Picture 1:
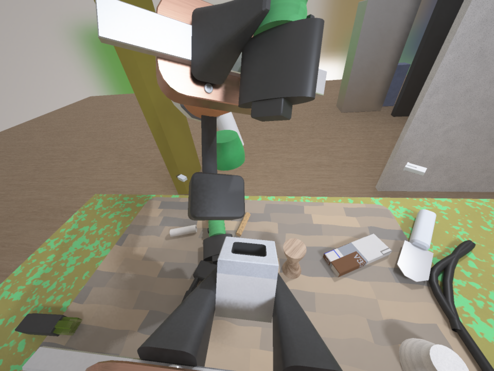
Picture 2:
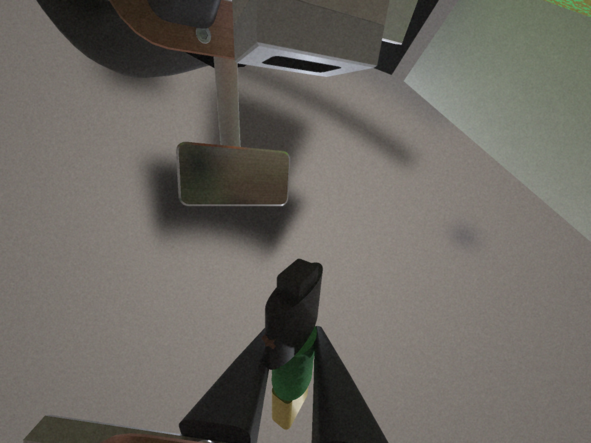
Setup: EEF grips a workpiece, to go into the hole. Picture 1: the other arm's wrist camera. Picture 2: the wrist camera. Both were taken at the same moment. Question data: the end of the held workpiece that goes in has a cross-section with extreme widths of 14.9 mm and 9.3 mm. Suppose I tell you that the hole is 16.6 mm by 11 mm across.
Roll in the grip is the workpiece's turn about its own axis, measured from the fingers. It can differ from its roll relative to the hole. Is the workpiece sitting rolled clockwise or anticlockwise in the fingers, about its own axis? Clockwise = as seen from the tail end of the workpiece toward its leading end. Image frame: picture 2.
anticlockwise

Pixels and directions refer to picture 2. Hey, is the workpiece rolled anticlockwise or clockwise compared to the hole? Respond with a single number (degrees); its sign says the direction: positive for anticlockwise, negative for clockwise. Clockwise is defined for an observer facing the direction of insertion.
-34

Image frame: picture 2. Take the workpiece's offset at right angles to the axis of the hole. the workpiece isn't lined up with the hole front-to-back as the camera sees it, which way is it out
back, away from the camera

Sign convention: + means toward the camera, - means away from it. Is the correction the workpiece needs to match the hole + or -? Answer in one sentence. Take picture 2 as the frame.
The correction is +.

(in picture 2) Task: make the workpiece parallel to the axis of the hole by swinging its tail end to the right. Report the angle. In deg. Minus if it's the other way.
-1

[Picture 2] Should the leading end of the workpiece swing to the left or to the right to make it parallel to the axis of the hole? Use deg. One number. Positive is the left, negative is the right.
-1

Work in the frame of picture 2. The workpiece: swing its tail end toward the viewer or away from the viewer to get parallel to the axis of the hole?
away
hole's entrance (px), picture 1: (249, 248)
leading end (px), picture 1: (270, 118)
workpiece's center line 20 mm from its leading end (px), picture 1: (275, 66)
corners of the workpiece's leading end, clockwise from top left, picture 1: (250, 117), (281, 115), (290, 119), (261, 121)
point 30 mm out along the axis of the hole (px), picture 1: (254, 188)
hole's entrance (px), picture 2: (301, 65)
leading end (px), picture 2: (298, 270)
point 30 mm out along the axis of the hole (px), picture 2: (293, 189)
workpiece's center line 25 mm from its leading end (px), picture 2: (295, 322)
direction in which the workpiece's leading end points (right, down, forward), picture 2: [0.05, -0.92, -0.39]
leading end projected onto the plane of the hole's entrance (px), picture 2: (317, 67)
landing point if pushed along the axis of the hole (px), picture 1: (257, 249)
